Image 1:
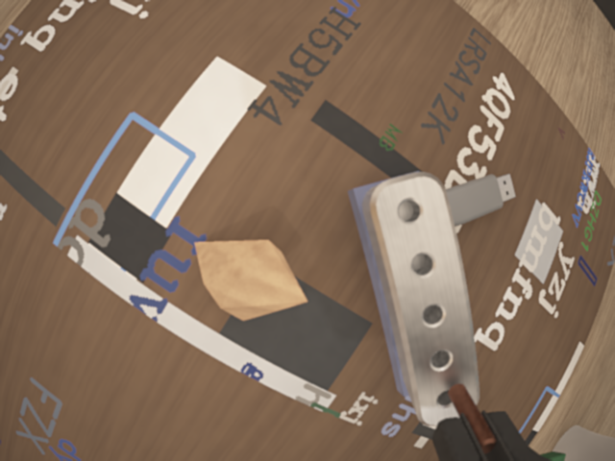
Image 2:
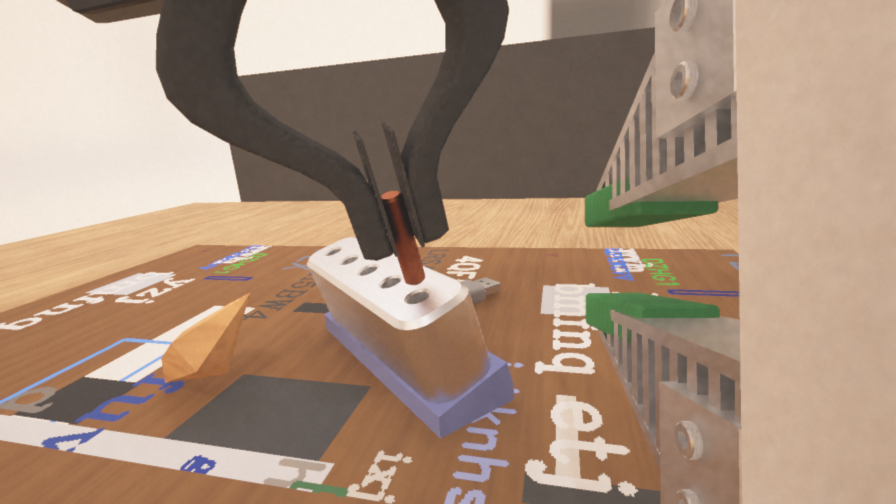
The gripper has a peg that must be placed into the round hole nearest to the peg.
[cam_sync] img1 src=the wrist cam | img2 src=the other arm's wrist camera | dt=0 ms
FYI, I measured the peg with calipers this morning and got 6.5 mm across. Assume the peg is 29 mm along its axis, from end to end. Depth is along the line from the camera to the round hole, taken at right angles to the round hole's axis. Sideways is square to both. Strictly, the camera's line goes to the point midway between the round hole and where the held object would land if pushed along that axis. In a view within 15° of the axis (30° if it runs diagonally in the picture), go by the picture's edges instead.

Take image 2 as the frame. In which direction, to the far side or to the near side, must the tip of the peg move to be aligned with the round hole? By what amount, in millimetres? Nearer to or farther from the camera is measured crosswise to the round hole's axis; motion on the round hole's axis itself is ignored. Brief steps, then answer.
Image 2: tip at (415, 280), round hole at (417, 296)
Image 1: tip at (456, 389), round hole at (446, 399)
Let g be the gap along the axis, d the offset away from image 2's camera, and s the offset to the right in image 2
s ≈ 1.1 mm
In image 2 it looks 4.5 mm out along the axis: 0.88 g + 0.48 d = 4.5
In image 1 it looks -1.4 mm out along the axis: 0.63 g - 0.6 d + 0.49 s = -1.4
Solving: g = 2.1 mm, d = 5.5 mm
Final answer: near side, 5.5 mm

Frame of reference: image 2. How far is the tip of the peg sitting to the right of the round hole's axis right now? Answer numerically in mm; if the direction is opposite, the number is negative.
1.1

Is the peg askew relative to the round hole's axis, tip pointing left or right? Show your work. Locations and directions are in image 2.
Tip at (415, 280)
20 mm back along its center line: (398, 223)
If it were straight, that would be at (393, 221)
The difference has a component of 3.9 px right
At about 3.6 px/mm, that's 3.9 / 3.6 = 1.1 mm
Its back end leans asin(1.1 / 20) = 3° that way, so its tip points left
Final answer: left

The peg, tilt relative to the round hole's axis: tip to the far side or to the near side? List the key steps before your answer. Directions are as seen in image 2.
Tip at (415, 280)
20 mm back along its center line: (398, 223)
If it were straight, that would be at (393, 221)
The difference has a component of 2.9 px to the near side
At about 1.14 px/mm, that's 2.9 / 1.14 = 2.5 mm
Its back end leans asin(2.5 / 20) = 7° that way, so its tip points to the far side
Final answer: far side

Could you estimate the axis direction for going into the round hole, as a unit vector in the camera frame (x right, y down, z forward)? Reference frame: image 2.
[0.28, 0.86, 0.42]

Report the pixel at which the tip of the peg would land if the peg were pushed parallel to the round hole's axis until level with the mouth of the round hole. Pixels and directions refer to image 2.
(417, 286)

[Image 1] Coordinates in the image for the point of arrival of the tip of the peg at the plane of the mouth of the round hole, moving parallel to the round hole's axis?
(454, 386)
